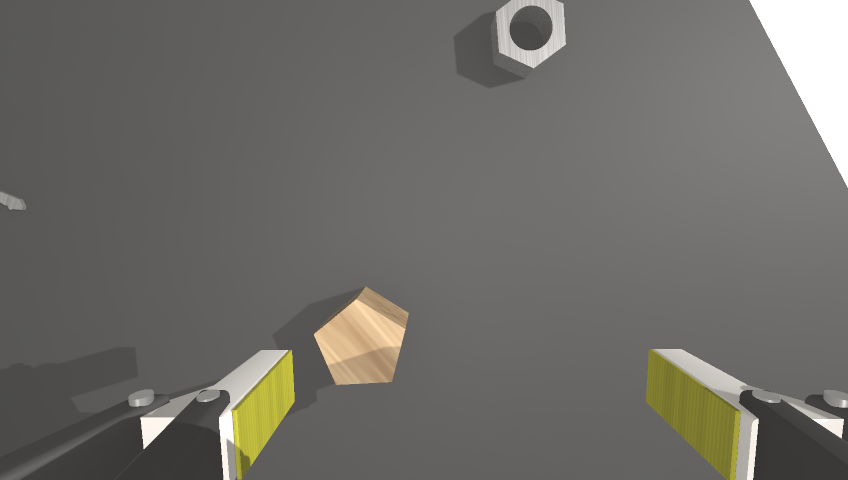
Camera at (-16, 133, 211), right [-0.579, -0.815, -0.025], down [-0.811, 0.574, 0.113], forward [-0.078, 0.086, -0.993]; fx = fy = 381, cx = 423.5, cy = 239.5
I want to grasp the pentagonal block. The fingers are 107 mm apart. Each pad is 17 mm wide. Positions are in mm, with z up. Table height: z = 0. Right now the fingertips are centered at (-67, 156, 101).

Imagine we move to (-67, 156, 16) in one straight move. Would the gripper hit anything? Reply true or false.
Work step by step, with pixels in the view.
Path of the gripper's tip: (468, 375) to (453, 300)
Height above the table: 101 mm to 16 mm
After 74 mm, a finger hits the pentagonal block at (347, 322).
Answer: true
